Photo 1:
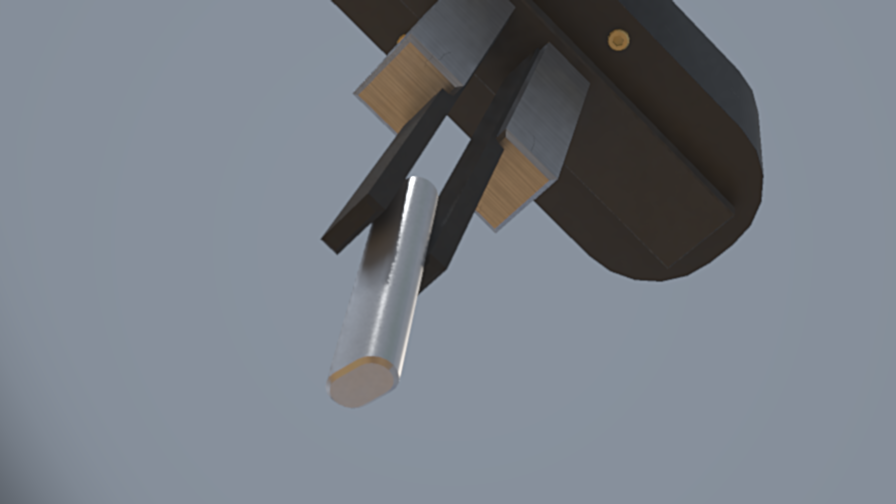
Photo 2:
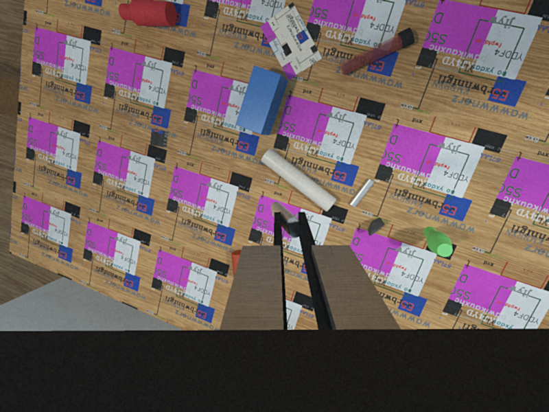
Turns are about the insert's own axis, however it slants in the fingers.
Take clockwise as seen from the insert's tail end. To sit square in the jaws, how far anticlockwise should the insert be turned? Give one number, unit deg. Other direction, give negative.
-10

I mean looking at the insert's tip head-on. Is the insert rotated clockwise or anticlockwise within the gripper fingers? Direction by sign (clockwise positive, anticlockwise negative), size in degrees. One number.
10

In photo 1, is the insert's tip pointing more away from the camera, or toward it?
toward

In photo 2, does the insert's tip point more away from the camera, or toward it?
away

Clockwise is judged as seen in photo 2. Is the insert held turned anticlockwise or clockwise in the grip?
anticlockwise
